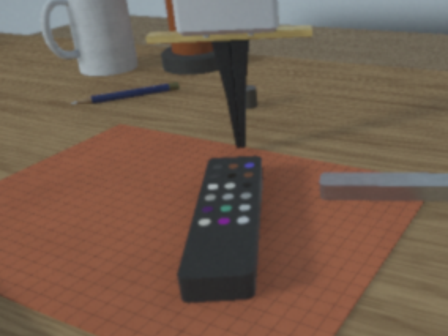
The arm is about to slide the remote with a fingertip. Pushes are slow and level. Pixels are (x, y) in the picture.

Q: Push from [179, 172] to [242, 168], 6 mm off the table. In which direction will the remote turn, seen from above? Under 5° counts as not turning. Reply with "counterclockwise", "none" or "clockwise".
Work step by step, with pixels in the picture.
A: In the picture, it goes mostly right.
The center of mass is at [227, 216].
The push's line passes above the center of mass.
Pushing right, above the center of mass, turns it clockwise.
Answer: clockwise
